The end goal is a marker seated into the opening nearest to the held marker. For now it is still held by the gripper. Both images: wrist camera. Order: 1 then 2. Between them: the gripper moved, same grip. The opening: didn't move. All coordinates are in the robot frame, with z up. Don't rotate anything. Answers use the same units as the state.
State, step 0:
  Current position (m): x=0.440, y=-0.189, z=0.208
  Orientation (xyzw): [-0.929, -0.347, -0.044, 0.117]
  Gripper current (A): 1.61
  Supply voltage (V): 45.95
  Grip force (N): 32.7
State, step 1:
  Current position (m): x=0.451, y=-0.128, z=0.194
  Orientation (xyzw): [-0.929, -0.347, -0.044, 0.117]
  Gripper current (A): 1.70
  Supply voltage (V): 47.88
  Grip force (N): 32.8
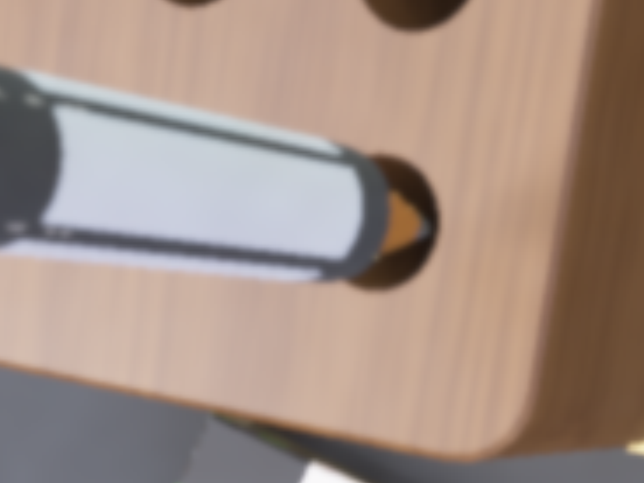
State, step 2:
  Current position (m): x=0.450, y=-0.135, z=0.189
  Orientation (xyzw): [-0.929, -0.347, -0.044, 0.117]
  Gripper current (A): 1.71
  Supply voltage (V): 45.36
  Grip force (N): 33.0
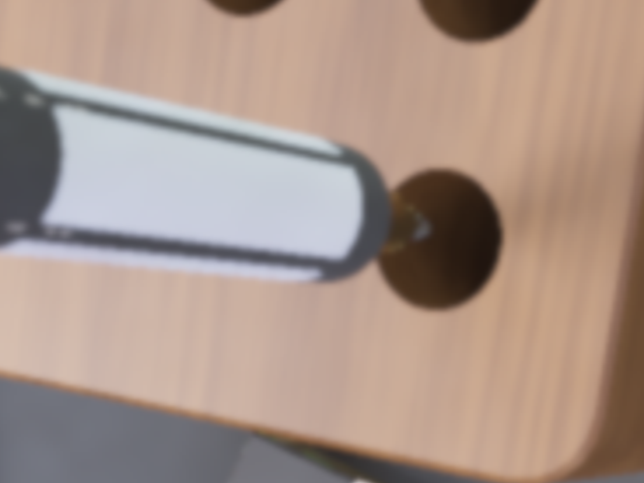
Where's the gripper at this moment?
x=0.450, y=-0.135, z=0.189
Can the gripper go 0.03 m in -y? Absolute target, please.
x=0.450, y=-0.165, z=0.189
